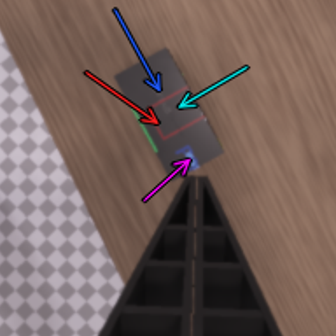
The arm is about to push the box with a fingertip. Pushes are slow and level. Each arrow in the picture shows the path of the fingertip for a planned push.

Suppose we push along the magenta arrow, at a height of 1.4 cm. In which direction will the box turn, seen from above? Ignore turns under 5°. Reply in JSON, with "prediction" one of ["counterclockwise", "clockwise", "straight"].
{"prediction": "counterclockwise"}
